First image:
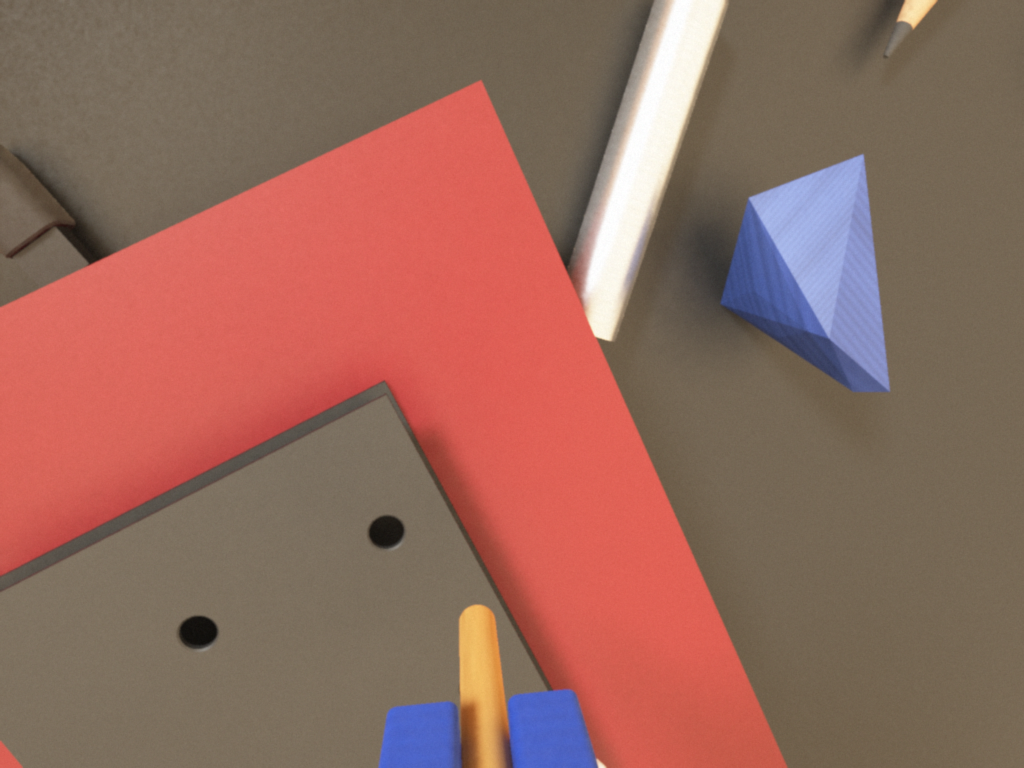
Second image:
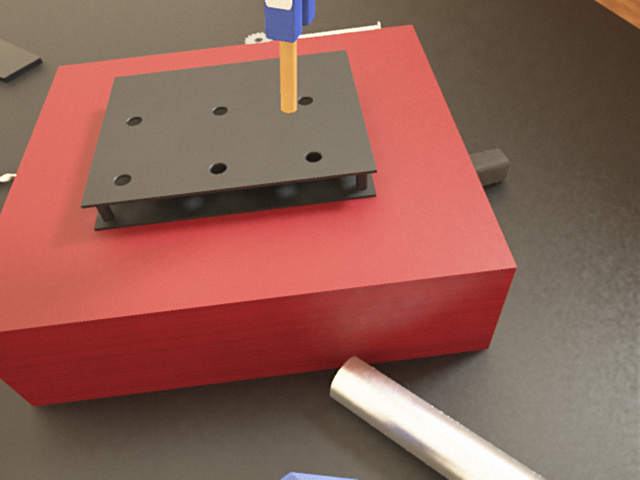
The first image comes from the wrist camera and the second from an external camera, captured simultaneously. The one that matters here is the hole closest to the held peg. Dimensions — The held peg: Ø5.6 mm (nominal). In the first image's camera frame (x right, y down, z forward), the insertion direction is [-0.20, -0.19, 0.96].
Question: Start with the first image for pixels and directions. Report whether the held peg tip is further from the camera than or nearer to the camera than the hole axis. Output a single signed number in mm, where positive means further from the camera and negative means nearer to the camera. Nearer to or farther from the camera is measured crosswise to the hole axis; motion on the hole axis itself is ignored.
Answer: 3.7
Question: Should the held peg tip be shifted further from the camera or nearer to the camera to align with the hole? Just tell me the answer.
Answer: nearer
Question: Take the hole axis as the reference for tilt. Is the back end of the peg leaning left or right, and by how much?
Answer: Left, 6°
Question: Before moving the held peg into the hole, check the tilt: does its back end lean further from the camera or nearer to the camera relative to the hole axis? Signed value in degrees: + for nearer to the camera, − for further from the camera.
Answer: 4
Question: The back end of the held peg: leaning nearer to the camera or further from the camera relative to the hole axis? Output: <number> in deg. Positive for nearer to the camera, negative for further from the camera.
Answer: 4
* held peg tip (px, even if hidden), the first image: x=477, y=619
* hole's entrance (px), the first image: x=386, y=533
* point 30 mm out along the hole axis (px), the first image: x=391, y=609
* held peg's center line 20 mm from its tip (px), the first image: x=482, y=692
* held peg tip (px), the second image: x=288, y=110
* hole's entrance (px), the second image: x=313, y=156
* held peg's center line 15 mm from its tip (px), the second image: x=288, y=72
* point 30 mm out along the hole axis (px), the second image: x=307, y=96
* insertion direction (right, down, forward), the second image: [0.07, 0.64, 0.76]
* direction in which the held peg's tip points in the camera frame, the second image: [-0.03, 0.71, 0.70]
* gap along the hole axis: 32.4 mm
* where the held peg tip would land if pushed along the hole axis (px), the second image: x=297, y=176
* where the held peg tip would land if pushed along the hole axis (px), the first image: x=453, y=537
